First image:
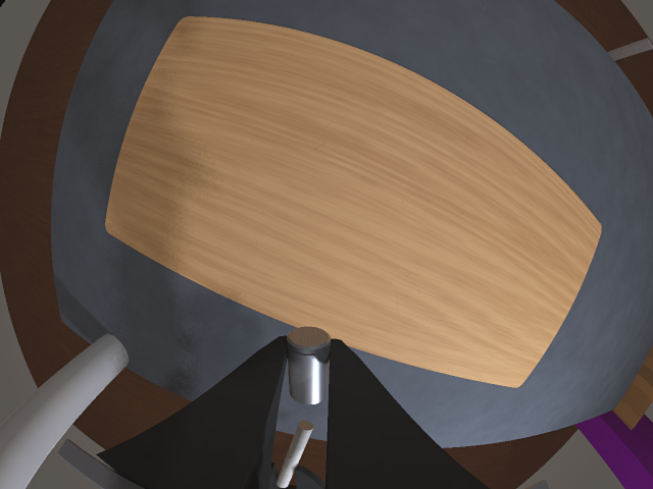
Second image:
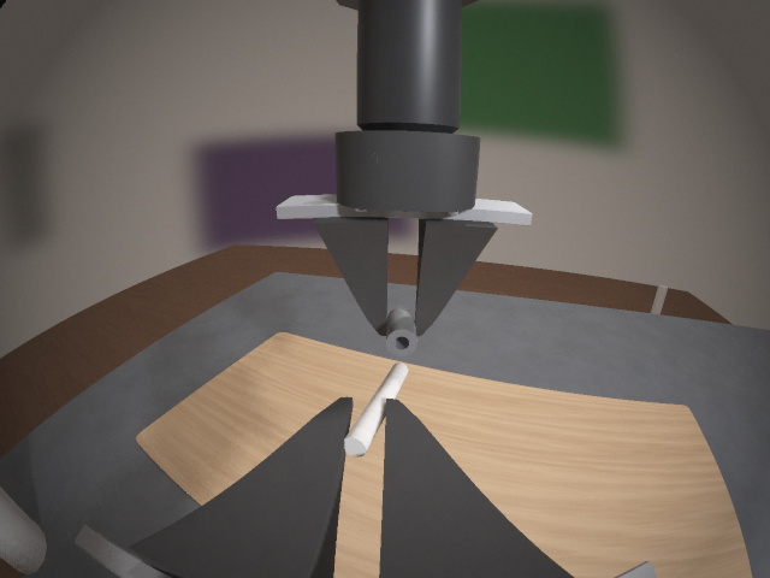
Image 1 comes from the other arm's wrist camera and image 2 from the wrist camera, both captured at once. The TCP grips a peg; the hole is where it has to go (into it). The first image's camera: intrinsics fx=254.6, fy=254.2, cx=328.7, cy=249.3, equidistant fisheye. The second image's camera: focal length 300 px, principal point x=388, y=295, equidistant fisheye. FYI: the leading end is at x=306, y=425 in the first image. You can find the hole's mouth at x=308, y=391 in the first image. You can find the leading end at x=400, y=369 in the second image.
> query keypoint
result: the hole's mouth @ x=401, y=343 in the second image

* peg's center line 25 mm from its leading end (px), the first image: x=292, y=458
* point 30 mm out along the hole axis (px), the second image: x=403, y=382
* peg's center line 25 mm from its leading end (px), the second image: x=382, y=400
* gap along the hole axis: 21.9 mm
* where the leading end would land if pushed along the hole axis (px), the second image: x=399, y=342
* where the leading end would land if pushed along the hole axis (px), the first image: x=305, y=391
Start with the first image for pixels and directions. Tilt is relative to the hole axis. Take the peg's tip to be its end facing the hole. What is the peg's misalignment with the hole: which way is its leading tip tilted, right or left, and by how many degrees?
Right, 16 degrees
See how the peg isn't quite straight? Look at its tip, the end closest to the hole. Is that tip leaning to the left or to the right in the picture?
Right
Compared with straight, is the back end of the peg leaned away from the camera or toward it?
Toward the camera
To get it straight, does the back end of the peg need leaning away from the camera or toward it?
Away from the camera
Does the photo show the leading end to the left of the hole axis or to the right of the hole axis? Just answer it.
left
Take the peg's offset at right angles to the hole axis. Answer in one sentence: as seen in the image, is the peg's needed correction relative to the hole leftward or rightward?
Its needed correction is rightward.
